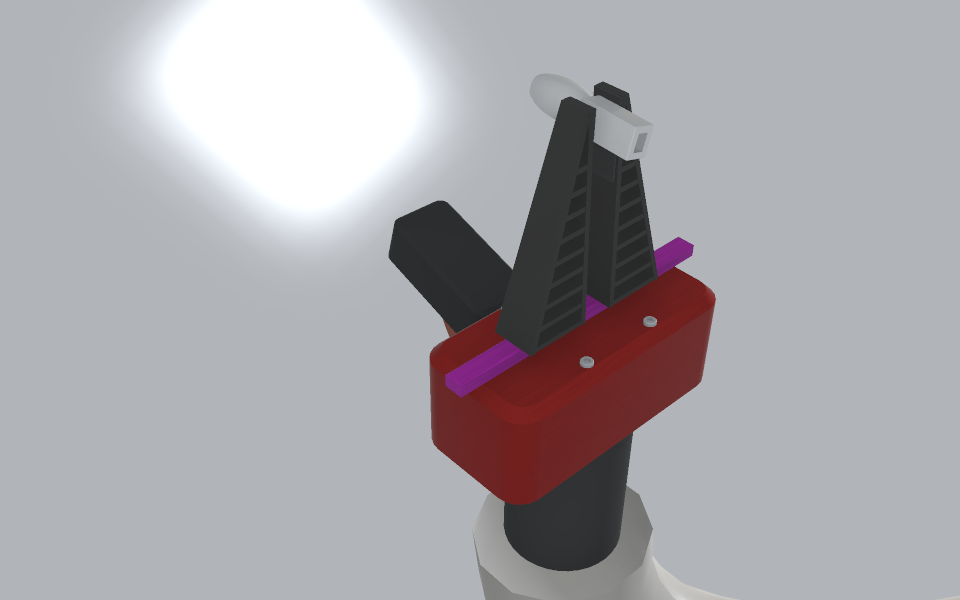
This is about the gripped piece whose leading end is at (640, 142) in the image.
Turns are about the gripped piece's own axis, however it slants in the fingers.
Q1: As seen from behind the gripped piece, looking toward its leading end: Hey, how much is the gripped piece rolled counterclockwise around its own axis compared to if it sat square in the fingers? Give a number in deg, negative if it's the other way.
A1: 14

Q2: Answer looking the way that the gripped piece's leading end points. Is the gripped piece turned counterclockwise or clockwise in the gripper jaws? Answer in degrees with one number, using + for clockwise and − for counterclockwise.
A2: -14

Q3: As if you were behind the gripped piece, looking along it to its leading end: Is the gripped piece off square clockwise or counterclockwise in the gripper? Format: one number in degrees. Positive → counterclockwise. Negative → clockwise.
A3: 14
